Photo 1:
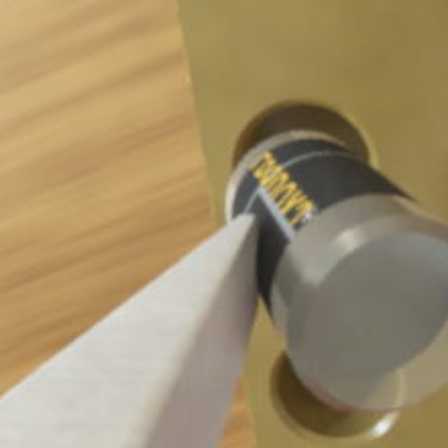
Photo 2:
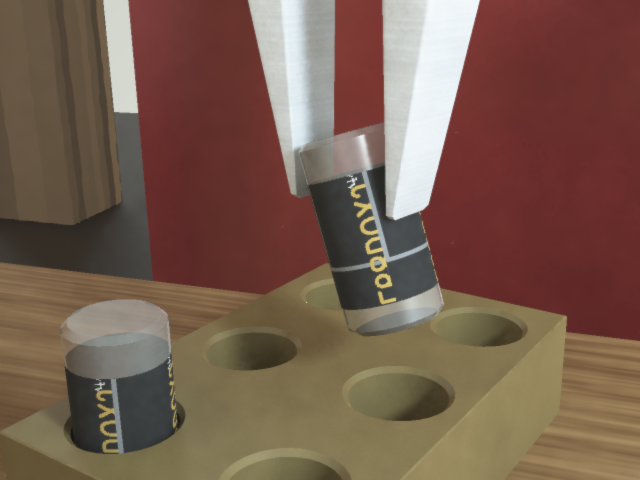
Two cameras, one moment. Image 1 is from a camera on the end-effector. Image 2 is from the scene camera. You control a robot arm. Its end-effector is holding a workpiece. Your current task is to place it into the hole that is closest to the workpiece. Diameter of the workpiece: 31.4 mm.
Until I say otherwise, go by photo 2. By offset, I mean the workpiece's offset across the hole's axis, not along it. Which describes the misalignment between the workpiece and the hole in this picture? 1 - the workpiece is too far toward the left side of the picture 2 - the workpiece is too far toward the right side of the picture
1

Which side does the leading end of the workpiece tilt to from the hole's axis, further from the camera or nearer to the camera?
Nearer

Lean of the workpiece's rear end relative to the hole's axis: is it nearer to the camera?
No

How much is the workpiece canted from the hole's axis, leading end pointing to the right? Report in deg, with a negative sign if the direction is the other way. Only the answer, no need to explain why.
15

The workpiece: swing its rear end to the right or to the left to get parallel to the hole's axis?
Right
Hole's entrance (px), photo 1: (305, 170)
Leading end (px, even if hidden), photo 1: (296, 199)
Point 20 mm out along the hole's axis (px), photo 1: (298, 195)
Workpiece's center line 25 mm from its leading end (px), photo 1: (327, 237)
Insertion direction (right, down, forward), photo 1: [0.00, -0.23, 0.97]
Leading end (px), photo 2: (396, 321)
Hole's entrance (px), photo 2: (398, 391)
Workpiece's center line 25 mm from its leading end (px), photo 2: (376, 245)
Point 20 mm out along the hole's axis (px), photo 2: (398, 335)
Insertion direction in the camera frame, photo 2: [0.02, 0.95, 0.32]
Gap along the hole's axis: 25.3 mm
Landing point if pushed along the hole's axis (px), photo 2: (395, 392)
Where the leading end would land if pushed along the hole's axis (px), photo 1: (305, 166)

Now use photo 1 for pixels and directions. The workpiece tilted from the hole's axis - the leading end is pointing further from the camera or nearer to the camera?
Further
